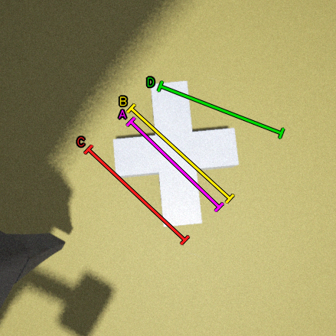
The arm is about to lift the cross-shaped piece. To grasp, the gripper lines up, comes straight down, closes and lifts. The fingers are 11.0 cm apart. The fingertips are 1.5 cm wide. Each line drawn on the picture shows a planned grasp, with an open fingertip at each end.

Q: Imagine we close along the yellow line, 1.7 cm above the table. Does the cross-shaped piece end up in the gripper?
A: Yes.
